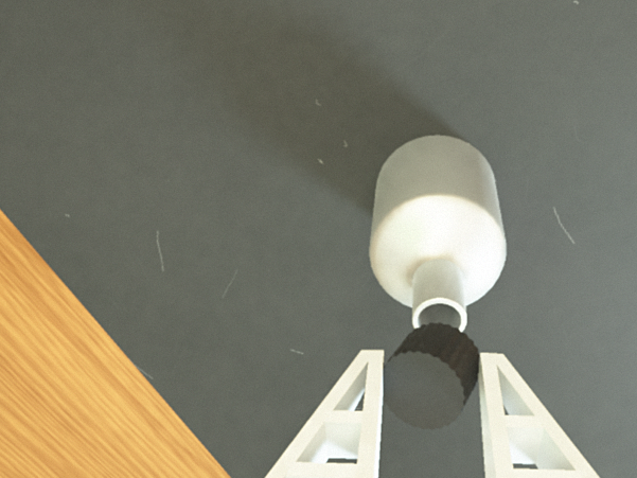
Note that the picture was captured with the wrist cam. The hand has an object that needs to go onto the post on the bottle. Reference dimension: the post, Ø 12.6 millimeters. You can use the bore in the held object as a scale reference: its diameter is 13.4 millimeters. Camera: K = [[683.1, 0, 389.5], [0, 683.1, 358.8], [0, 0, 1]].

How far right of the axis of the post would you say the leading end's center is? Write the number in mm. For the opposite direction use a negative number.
0.1

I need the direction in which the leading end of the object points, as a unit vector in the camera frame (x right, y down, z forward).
[0.36, -0.46, 0.81]

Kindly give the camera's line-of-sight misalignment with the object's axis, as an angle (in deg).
33°

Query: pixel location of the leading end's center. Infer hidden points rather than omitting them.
[441, 360]

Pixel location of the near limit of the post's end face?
[438, 299]

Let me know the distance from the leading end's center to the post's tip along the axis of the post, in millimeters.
14.0 mm

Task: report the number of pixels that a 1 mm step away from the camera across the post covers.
3.4

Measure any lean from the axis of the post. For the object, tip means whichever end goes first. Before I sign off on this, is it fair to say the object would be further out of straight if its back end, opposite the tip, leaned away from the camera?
No

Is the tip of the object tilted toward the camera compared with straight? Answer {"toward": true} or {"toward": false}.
{"toward": false}

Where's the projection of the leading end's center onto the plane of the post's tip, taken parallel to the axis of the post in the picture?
[440, 321]

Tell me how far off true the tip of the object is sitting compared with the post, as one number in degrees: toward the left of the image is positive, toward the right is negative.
-18°

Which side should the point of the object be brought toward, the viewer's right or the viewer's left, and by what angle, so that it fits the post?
The viewer's left, 18°
